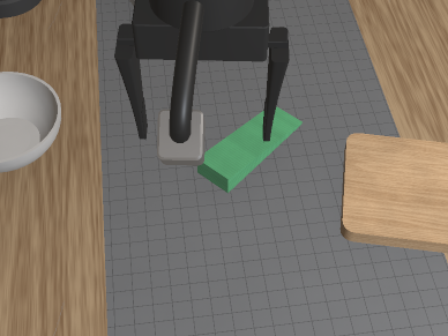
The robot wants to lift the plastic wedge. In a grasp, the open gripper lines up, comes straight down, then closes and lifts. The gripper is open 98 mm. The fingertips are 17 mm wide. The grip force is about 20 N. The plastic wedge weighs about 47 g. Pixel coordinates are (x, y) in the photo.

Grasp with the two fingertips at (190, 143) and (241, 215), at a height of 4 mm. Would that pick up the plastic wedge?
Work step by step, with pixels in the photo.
Way in: clear.
The fingers overlap it by 16 mm from their tips.
Width at the pads: 41 mm
Once gripped, the pads press on it about 10° from head-on.
Weight: about 47 g
Center of mass: (242, 151), 39 mm horizontally from the middle of where it's gripped
The pads can hold that.
Answer: Yes
